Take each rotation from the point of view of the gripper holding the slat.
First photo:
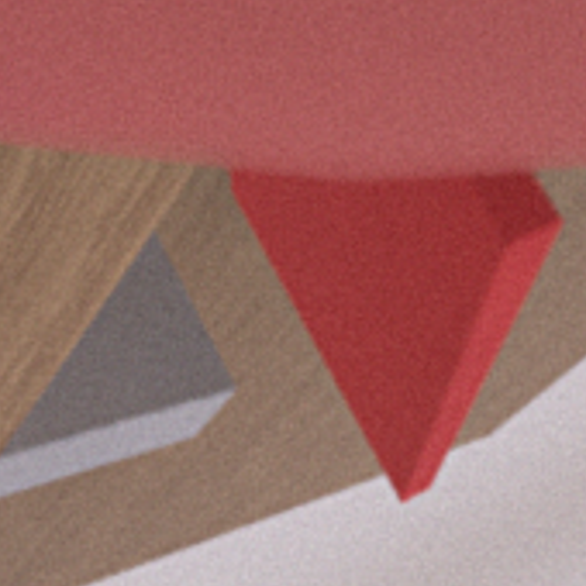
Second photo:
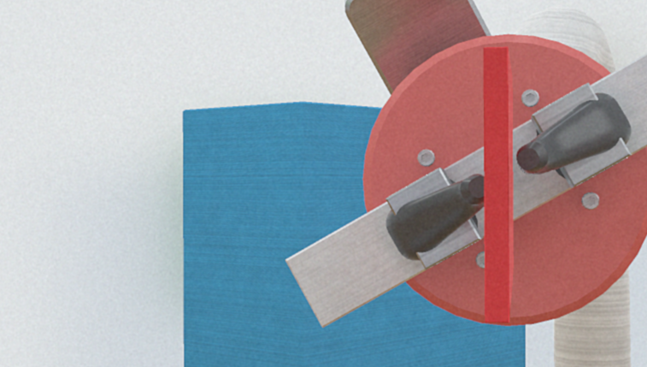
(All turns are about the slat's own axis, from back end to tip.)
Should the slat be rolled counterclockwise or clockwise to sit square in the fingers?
Clockwise
